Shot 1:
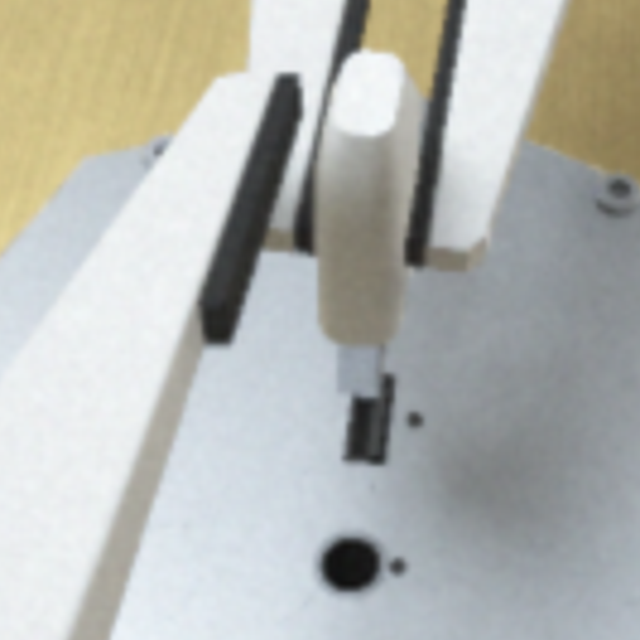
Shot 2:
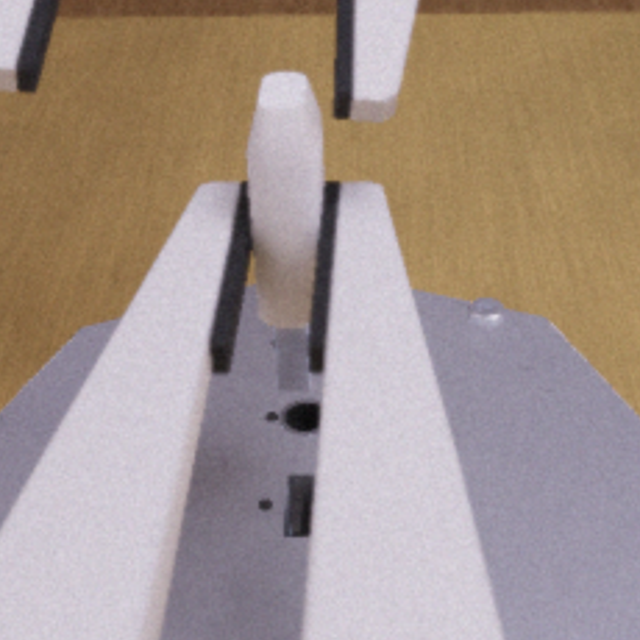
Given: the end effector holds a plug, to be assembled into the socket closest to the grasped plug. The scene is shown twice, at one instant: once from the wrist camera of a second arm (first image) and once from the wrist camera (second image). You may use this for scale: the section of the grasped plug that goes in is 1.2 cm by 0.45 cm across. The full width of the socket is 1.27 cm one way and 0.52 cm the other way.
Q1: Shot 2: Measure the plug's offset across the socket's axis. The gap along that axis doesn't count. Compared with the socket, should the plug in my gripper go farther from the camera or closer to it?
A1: It should go closer to the camera.
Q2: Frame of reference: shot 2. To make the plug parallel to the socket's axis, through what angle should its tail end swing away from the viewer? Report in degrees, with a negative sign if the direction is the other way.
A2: 0.0
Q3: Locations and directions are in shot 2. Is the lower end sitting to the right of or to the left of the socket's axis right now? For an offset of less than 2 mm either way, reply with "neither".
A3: neither
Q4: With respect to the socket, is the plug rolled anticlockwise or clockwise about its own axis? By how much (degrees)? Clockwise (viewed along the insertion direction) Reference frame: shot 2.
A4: Clockwise, 2.2°
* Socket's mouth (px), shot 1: (370,417)
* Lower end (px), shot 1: (366,350)
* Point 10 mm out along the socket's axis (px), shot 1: (370,371)
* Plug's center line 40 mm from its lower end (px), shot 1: (368,110)
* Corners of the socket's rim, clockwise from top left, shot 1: (354,371), (397,374), (385,465), (341,462)
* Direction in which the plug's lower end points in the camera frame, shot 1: [-0.12, 0.67, 0.74]
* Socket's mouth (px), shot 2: (302,504)
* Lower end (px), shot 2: (297,364)
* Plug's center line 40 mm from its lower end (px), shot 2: (283,108)
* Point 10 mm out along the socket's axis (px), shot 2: (299,452)
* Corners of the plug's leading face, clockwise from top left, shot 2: (284,338), (315,338), (310,391), (277,391)
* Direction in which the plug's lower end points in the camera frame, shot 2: [0.00, 0.86, 0.51]
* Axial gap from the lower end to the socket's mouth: 21.8 mm
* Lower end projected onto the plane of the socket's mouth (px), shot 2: (303,480)
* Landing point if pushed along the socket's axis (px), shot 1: (365,454)
